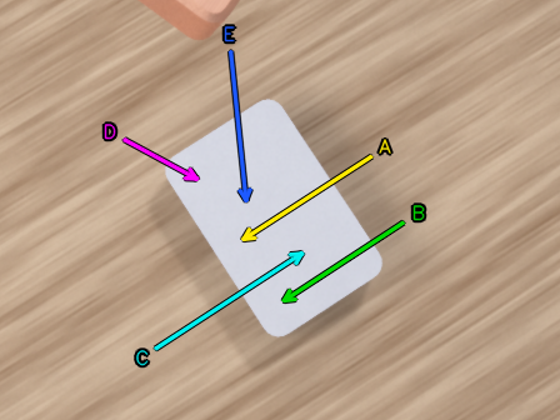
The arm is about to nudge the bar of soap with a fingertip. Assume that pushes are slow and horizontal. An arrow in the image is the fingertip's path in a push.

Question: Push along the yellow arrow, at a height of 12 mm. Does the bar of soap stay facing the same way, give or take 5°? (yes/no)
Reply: yes
